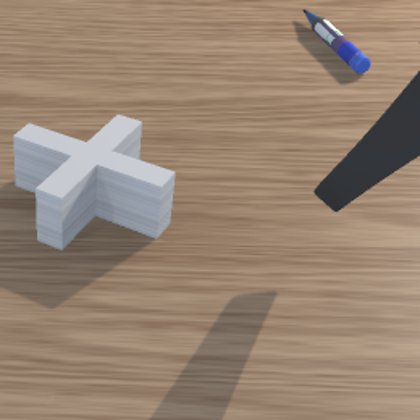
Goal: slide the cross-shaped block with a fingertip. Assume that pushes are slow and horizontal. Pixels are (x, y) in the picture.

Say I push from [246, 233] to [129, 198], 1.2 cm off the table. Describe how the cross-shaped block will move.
It slides along with almost no turn.
